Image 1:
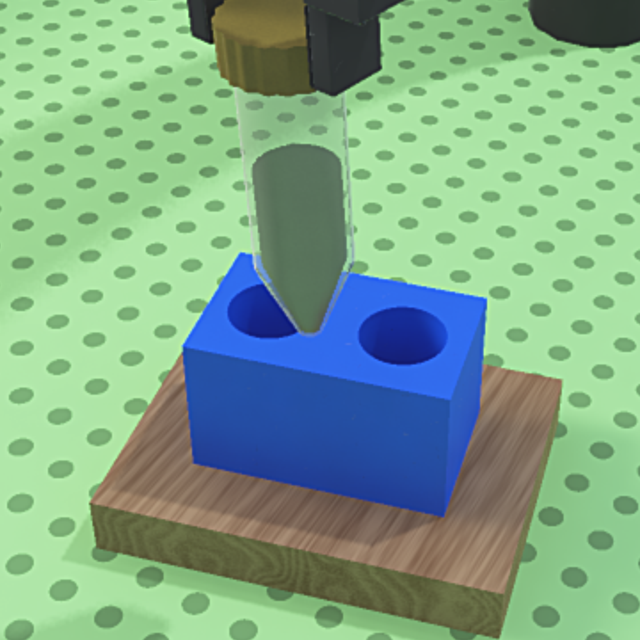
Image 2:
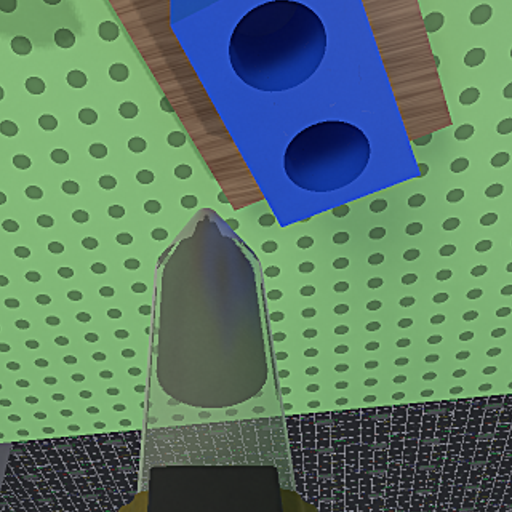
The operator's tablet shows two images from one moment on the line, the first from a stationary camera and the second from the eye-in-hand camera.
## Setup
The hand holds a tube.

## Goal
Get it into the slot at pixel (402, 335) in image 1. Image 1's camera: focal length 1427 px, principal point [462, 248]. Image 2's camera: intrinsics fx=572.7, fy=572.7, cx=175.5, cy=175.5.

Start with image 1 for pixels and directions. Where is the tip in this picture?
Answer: [310, 329]
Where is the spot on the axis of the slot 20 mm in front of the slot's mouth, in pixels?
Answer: [404, 286]
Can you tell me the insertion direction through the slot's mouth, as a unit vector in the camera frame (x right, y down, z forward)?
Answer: [-0.04, 0.80, 0.60]
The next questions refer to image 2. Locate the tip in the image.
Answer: [206, 217]
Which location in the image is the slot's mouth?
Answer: [326, 157]
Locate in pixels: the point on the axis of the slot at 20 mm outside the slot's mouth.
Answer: [340, 193]
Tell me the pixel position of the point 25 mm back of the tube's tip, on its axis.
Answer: [208, 275]
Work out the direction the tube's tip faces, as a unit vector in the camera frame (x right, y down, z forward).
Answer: [0.02, -0.55, 0.84]
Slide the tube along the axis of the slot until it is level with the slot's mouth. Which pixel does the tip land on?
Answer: [202, 162]
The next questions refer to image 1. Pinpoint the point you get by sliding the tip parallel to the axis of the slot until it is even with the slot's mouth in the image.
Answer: [312, 402]
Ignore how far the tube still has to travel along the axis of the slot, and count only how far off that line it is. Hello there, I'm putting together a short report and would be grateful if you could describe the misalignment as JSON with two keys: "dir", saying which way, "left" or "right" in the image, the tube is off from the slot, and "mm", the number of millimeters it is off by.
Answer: {"dir": "left", "mm": 28}
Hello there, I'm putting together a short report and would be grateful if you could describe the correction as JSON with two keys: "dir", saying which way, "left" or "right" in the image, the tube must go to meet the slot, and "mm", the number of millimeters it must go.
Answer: {"dir": "right", "mm": 28}
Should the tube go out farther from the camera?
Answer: Yes
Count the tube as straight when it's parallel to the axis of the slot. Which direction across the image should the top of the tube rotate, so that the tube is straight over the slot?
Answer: Right
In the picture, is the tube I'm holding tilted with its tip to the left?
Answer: No
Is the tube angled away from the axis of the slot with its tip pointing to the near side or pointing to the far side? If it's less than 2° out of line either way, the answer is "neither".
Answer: neither
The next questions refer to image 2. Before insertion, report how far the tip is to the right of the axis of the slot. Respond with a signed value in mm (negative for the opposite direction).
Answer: -41
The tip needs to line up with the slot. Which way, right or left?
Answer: right
